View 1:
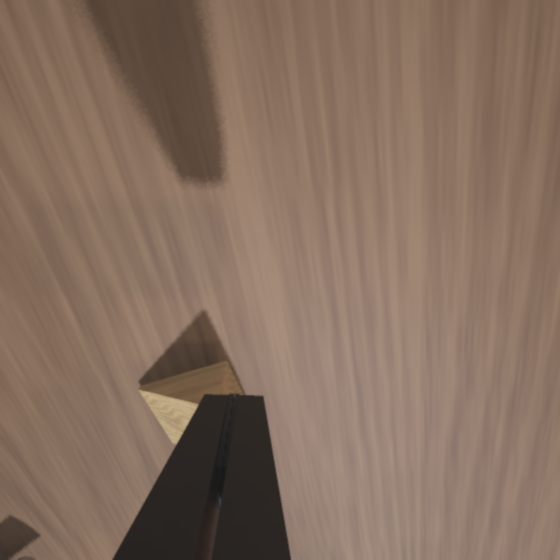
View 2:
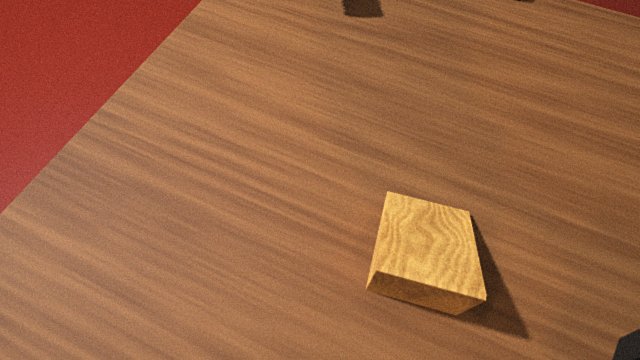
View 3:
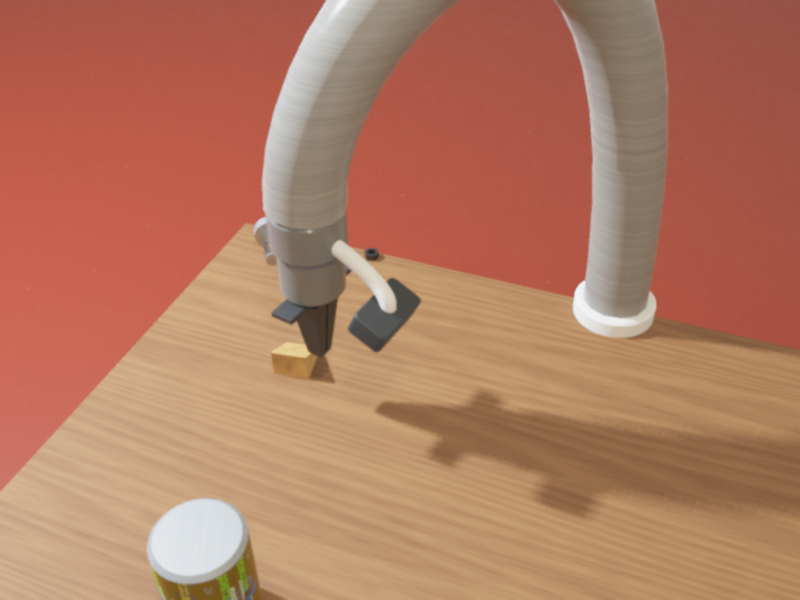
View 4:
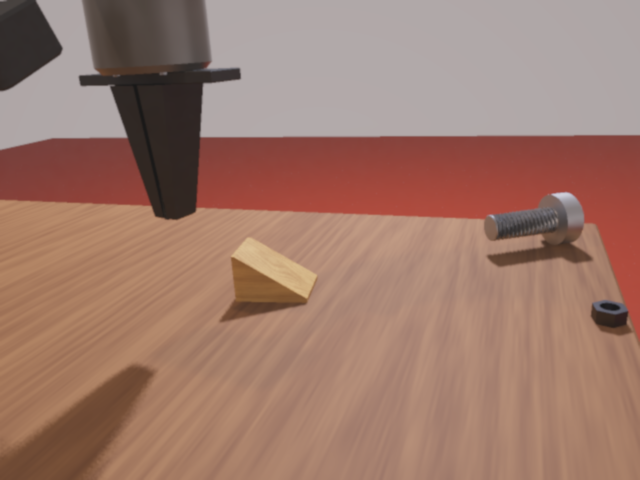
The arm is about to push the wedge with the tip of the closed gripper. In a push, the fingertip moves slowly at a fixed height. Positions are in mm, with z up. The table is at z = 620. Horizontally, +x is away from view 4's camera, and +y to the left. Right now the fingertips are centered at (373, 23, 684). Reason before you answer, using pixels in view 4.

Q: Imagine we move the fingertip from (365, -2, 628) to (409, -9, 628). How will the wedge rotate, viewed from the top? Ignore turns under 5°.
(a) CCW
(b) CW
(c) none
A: Center of mass: (267, 275)
Path: (227, 308) to (248, 279)
Looking along the push, its line passes 13 mm left of the center of mass.
Pushing on the left turns it clockwise.
Answer: b
